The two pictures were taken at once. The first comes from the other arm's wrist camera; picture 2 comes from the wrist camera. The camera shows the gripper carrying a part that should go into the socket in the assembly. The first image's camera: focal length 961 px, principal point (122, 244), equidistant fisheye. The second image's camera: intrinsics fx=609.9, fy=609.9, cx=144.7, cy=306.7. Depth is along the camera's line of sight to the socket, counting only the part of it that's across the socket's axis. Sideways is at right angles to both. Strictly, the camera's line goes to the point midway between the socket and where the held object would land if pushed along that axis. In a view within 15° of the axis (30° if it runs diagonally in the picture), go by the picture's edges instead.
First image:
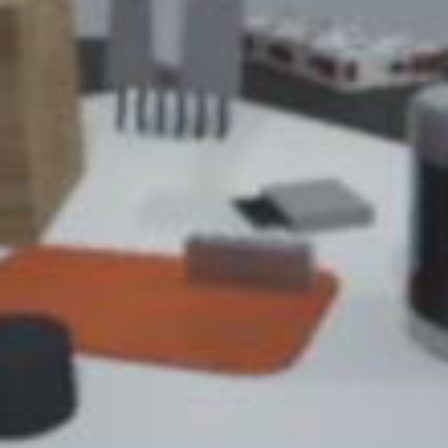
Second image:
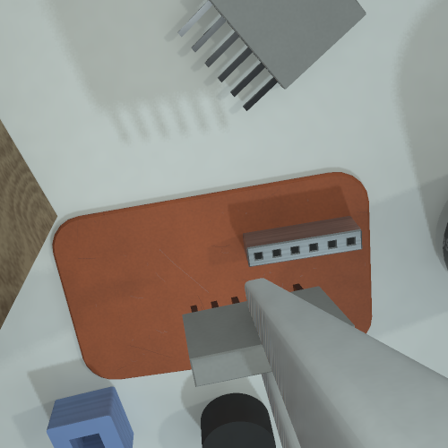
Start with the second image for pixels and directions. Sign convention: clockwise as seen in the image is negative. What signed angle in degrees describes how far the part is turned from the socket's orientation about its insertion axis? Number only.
1.8
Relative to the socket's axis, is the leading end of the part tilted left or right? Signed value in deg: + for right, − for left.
-5.5
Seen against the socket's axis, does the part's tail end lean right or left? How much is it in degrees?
5.5 degrees right
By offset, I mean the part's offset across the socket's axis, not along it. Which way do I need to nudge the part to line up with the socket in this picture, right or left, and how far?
Right, 18.5 mm
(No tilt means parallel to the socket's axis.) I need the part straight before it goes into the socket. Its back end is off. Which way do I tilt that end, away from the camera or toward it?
Away from the camera.
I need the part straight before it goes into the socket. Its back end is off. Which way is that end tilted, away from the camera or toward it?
Toward the camera.
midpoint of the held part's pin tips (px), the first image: (169, 135)
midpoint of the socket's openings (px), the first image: (249, 240)
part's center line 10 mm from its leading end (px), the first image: (171, 94)
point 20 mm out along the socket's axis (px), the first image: (246, 159)
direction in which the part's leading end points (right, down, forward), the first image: [-0.04, 0.97, 0.25]
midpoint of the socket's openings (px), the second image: (304, 249)
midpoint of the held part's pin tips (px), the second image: (244, 297)
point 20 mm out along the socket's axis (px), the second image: (319, 279)
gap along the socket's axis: 24.9 mm
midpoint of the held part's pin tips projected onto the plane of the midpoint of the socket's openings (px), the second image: (235, 257)
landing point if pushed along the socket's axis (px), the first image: (175, 234)
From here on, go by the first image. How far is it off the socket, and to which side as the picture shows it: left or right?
17.6 mm to the left
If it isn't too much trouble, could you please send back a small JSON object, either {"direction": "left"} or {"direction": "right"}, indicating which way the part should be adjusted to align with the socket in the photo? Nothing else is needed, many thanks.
{"direction": "right"}
